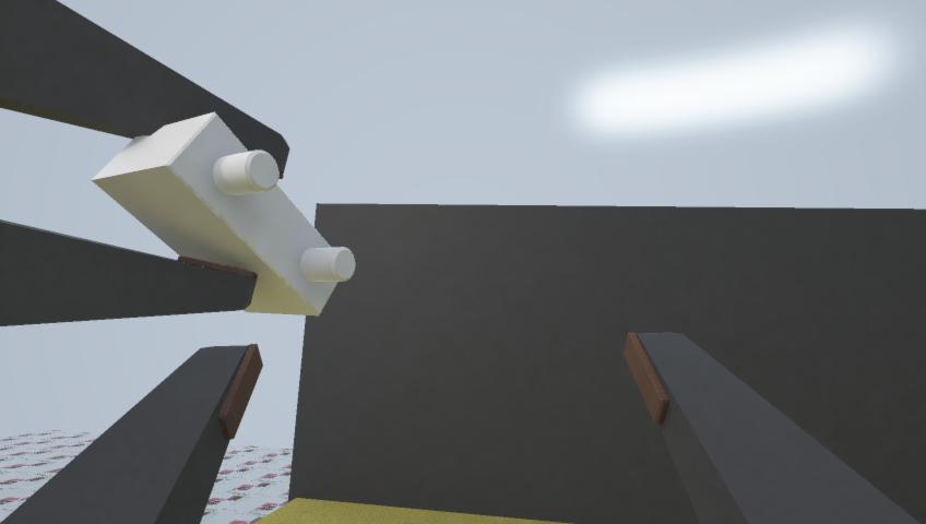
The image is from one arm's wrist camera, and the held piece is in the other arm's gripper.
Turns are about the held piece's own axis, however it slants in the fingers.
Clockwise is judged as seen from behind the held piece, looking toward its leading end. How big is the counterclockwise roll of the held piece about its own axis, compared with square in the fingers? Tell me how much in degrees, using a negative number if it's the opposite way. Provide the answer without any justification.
29

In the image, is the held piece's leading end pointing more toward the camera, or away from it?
Toward

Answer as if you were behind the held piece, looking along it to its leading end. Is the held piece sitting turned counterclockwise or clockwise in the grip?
Counterclockwise

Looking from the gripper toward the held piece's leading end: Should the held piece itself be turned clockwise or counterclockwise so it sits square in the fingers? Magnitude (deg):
Clockwise, 29 degrees
